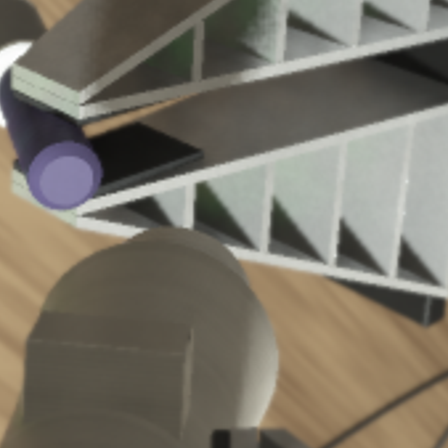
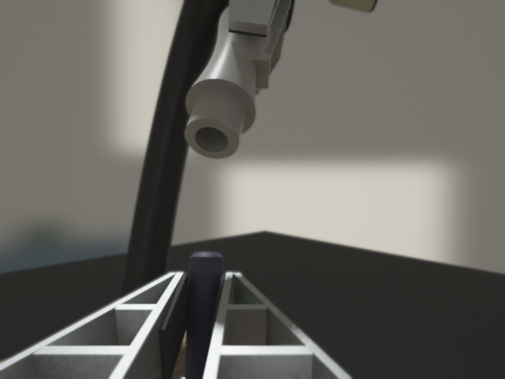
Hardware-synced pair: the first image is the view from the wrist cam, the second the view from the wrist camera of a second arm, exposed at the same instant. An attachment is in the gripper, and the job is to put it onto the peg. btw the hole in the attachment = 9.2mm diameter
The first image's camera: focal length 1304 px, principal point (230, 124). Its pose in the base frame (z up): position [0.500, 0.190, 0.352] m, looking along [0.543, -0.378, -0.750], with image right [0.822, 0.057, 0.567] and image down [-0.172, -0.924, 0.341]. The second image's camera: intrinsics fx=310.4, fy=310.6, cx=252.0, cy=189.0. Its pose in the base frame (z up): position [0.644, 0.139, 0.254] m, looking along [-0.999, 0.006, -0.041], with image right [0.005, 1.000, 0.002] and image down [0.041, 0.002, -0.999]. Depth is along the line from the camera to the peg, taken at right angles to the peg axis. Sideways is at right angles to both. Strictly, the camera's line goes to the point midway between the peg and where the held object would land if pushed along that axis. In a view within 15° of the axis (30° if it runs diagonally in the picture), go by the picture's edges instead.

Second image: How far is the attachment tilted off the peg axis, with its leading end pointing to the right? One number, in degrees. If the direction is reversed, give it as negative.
-10.4

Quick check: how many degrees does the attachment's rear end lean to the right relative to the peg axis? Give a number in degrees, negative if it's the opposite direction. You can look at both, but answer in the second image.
10.4

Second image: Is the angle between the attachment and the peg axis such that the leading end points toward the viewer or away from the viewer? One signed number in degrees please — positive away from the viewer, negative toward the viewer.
-21.6

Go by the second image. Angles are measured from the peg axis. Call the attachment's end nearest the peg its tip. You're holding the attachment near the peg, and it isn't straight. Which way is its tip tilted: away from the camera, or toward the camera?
toward

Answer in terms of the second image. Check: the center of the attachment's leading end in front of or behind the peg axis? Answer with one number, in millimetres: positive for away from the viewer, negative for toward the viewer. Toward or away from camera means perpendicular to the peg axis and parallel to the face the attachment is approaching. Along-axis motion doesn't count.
-4.8

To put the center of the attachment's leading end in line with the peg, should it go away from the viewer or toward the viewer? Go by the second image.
away

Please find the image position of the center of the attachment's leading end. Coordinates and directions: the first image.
(174, 300)

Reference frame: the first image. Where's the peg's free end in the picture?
(66, 180)

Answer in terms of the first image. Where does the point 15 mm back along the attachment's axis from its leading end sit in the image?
(150, 368)

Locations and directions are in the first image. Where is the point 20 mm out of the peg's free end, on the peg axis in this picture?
(103, 264)

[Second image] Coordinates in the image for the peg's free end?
(206, 252)

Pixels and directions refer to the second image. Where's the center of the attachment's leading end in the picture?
(211, 140)

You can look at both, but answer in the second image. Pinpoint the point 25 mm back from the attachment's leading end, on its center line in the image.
(227, 86)

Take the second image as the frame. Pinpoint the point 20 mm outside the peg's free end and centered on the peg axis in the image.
(209, 178)

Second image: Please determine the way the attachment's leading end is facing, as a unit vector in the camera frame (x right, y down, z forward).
[-0.13, 0.78, -0.61]

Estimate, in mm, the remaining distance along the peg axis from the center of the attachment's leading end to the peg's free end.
29.4 mm

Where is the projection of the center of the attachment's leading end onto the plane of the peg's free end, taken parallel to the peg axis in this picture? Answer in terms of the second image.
(207, 251)

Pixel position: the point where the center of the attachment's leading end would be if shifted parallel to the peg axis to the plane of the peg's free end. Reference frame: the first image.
(108, 171)
